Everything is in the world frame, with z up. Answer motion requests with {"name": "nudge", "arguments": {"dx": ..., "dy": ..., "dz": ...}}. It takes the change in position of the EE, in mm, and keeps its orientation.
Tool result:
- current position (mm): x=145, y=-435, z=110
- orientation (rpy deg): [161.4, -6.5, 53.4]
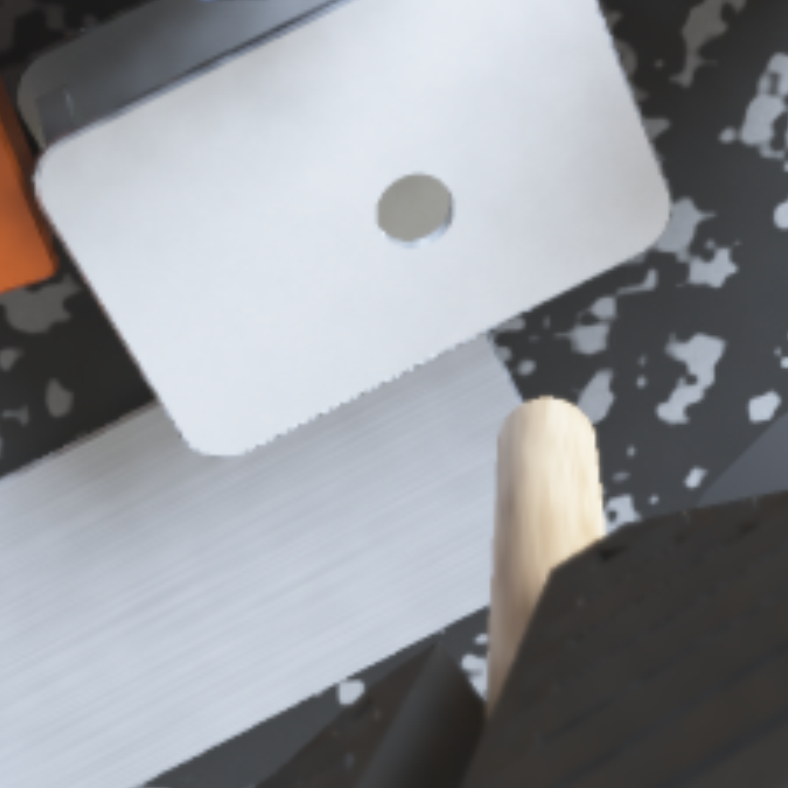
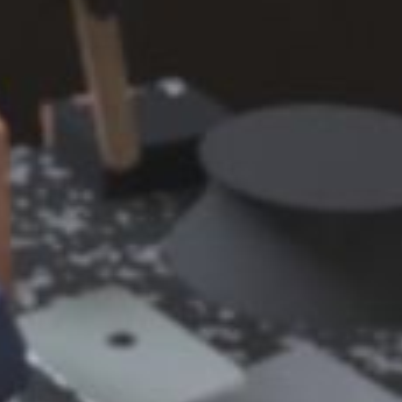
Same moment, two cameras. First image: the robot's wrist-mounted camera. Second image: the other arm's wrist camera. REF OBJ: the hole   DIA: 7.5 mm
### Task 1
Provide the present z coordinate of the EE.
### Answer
110
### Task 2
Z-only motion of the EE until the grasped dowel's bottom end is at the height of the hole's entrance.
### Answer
{"name": "nudge", "arguments": {"dx": 0, "dy": 0, "dz": -46}}
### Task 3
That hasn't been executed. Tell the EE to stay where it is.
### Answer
{"name": "nudge", "arguments": {"dx": 0, "dy": 0, "dz": 0}}
